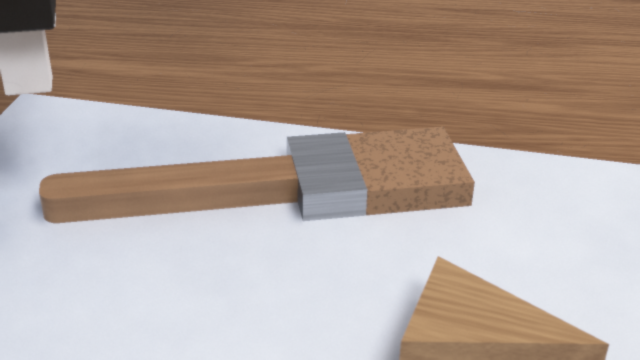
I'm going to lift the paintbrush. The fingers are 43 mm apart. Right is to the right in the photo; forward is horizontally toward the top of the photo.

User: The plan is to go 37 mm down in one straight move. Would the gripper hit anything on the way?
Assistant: No.
